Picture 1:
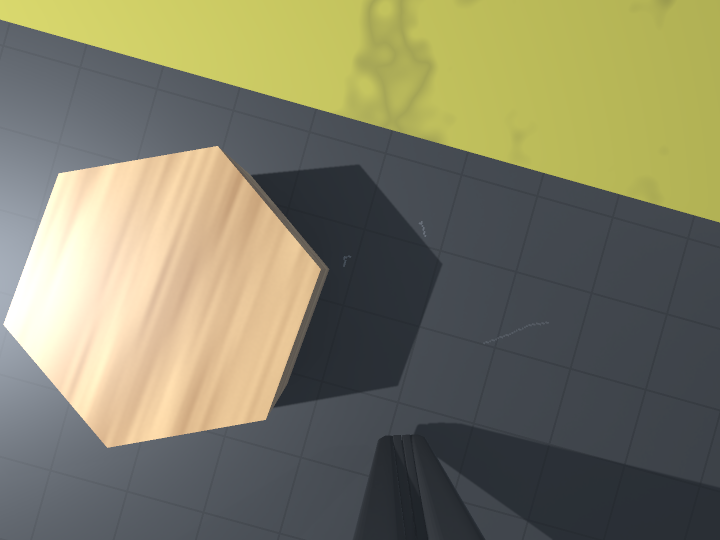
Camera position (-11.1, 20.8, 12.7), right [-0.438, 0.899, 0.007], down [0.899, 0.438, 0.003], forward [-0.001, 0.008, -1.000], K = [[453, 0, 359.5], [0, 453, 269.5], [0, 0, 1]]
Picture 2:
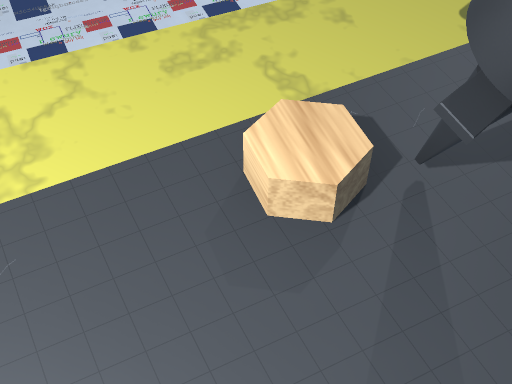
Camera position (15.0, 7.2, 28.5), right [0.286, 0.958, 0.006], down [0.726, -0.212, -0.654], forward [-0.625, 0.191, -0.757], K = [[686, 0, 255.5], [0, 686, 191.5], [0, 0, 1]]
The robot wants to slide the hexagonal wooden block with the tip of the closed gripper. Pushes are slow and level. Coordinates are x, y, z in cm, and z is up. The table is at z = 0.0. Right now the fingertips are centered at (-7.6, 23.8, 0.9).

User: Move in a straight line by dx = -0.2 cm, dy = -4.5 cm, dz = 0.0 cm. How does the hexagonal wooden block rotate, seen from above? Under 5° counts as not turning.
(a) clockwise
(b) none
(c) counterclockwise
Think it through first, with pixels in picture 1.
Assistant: The push goes from (401, 440) to (248, 358).
In picture 1, it goes mostly left.
The center of mass is at (188, 293). Projected to the push's height, it's at (196, 291).
The push's line passes below the center of mass.
Pushing left, below the center of mass, turns it clockwise.
Answer: a

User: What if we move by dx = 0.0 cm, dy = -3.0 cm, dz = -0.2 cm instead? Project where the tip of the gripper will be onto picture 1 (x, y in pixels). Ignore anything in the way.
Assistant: (297, 388)

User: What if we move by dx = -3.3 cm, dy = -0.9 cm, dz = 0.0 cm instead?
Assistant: (425, 310)

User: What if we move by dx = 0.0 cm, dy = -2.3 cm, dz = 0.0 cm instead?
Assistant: (322, 402)

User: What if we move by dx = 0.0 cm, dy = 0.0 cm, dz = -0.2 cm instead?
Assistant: (400, 438)
